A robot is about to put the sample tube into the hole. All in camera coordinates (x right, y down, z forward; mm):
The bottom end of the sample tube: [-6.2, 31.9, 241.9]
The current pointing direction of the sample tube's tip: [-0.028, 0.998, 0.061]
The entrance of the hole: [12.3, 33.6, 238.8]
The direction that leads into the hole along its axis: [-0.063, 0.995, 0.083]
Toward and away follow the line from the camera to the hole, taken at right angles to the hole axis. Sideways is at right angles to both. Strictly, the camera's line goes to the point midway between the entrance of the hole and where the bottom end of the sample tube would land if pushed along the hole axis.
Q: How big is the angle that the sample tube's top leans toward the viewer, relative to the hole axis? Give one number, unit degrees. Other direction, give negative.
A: -1
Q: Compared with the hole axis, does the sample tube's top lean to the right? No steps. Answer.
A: No
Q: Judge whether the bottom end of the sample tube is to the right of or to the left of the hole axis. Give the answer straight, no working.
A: Left
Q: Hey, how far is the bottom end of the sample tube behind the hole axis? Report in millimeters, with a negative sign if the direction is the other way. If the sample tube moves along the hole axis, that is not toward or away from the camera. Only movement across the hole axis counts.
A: 2.8
